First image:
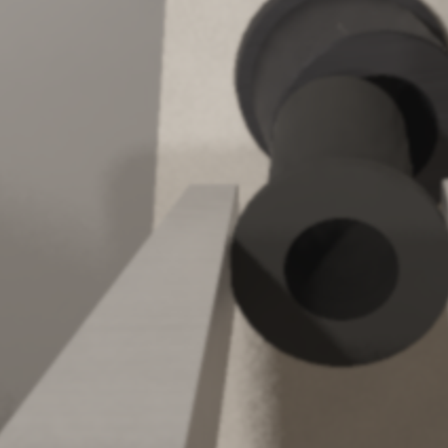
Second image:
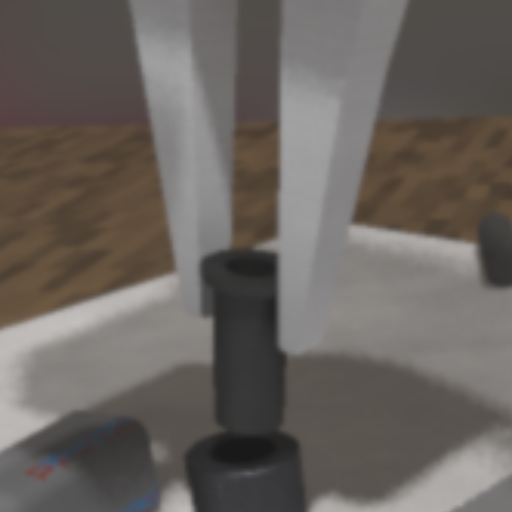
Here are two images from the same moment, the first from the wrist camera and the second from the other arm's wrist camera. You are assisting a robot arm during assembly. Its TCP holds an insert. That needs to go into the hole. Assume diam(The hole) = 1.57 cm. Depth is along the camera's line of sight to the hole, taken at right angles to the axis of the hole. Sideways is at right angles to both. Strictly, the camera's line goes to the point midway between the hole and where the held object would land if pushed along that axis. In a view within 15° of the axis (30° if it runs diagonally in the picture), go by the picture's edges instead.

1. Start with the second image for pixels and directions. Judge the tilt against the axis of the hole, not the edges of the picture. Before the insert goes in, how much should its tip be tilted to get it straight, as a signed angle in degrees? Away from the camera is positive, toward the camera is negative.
-6°

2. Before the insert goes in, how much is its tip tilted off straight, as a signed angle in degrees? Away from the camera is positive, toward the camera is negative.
+6°

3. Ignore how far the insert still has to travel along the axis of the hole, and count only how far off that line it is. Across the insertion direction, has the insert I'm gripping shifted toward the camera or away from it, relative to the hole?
It has shifted toward the camera.

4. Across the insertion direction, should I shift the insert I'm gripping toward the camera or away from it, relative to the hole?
I should shift it away from the camera.

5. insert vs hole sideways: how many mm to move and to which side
2.5 mm, left

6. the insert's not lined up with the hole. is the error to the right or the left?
to the right

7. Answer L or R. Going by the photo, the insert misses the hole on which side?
R

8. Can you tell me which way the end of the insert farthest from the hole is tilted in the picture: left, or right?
Right
